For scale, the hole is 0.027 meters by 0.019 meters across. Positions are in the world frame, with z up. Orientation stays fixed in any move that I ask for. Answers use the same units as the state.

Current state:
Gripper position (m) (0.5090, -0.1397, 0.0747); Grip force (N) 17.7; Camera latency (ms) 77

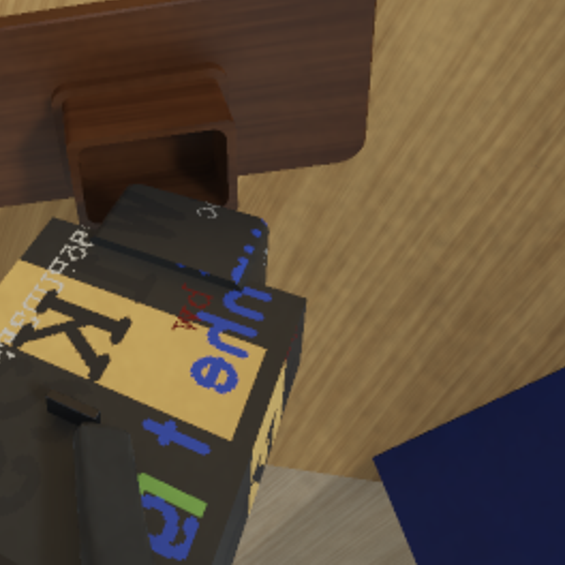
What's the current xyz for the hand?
(0.5090, -0.1397, 0.0747)

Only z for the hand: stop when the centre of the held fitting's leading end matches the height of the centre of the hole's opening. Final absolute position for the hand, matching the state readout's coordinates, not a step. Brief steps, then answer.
Now at (0.5090, -0.1397, 0.0747)
Move by (0.0000, 0.0000, -0.0104)
x: 0.5090 + 0.0000 = 0.5090
y: -0.1397 + 0.0000 = -0.1397
z: 0.0747 - 0.0104 = 0.0643
So: (0.5090, -0.1397, 0.0643)

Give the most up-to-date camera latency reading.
77 ms

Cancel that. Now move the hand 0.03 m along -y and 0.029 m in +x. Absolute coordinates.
(0.5380, -0.1697, 0.0747)
